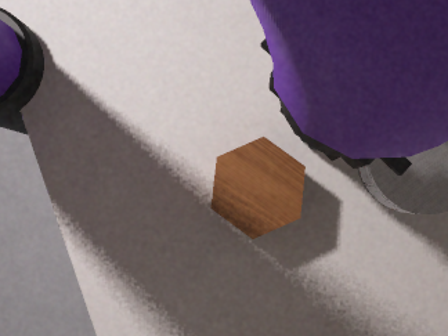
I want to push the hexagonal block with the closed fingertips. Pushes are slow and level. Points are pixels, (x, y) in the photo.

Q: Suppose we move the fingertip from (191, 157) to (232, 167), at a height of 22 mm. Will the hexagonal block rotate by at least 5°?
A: Yes
